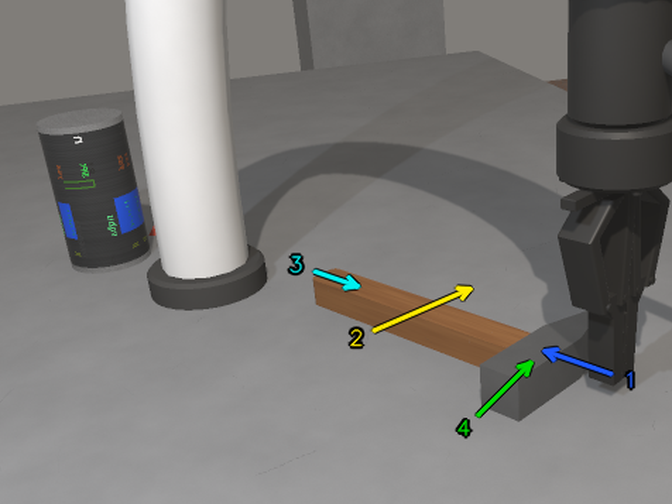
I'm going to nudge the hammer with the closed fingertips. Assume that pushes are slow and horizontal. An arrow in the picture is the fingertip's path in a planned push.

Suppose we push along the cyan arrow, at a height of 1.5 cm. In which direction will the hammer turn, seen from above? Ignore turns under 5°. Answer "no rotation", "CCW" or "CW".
no rotation
